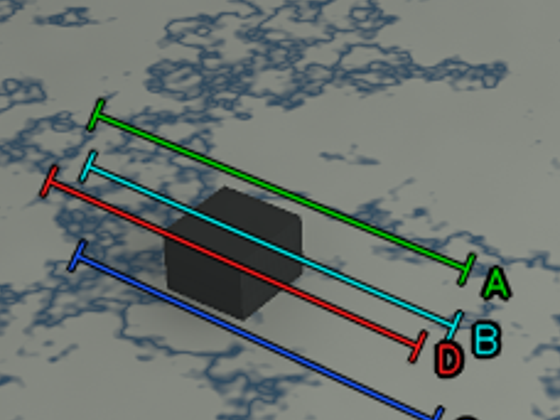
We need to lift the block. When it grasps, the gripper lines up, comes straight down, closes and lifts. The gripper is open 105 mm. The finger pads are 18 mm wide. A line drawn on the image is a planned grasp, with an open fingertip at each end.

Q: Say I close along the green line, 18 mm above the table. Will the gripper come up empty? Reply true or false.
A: true
